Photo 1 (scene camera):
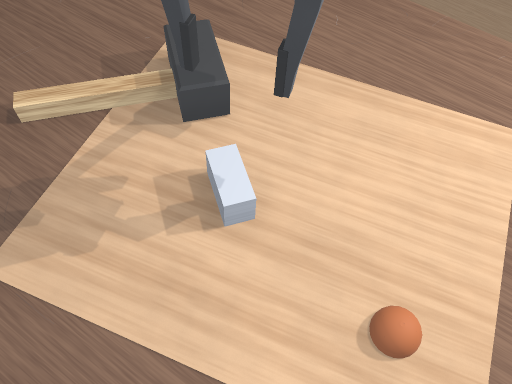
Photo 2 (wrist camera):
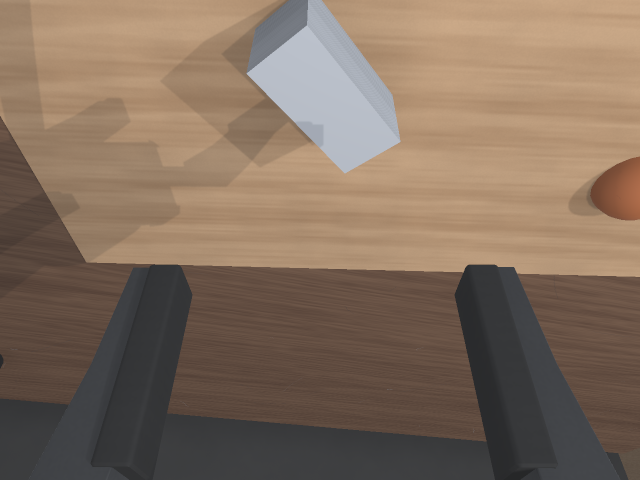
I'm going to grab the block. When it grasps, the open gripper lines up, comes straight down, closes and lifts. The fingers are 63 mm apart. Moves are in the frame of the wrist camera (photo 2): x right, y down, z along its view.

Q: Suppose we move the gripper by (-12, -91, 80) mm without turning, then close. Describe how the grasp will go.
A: It's held firmly, and lifts cleanly.

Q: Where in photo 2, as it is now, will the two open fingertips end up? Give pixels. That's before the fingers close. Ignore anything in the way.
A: (216, 41) and (370, 40)

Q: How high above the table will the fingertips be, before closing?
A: 10 mm

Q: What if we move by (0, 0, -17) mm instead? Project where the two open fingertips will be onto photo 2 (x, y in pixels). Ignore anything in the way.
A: (161, 287) and (486, 287)

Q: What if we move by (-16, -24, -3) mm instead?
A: (114, 174) and (392, 173)

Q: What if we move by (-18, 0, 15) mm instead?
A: (136, 275) and (374, 275)

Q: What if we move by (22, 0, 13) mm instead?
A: (287, 275) and (529, 275)

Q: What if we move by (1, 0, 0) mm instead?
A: (192, 280) and (463, 279)

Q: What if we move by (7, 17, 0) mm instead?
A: (218, 352) and (490, 352)
